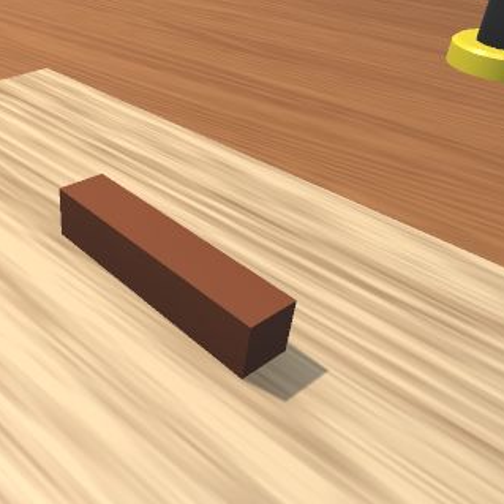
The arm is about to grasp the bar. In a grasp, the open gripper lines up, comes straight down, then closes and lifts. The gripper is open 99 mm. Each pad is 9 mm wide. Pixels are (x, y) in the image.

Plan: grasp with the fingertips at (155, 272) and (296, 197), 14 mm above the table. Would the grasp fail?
Yes
